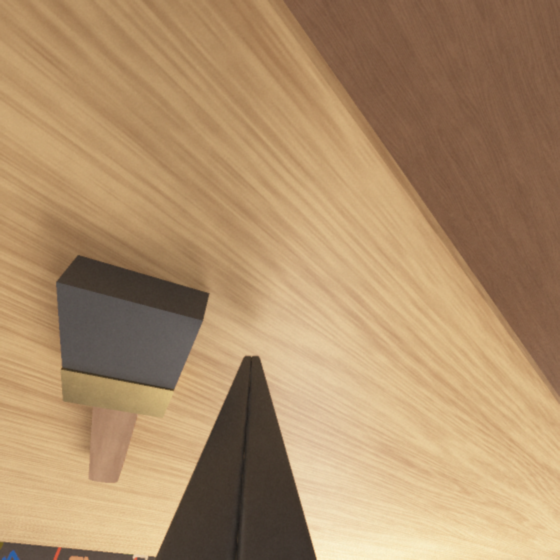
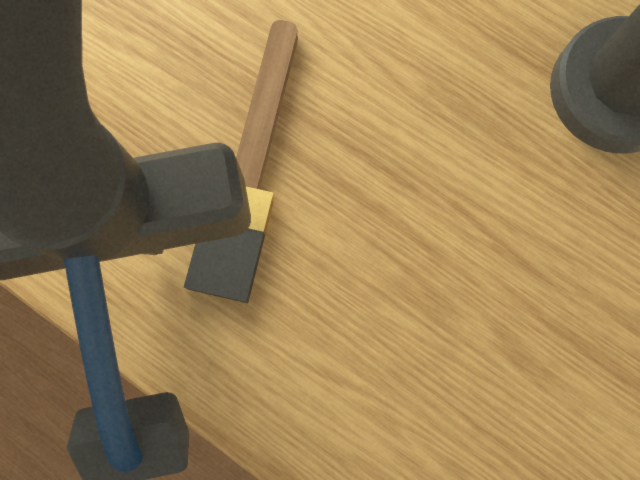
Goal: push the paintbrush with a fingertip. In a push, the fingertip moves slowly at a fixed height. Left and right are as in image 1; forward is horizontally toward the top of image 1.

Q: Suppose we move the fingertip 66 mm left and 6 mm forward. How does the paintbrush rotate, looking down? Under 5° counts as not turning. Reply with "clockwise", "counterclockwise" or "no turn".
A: counterclockwise
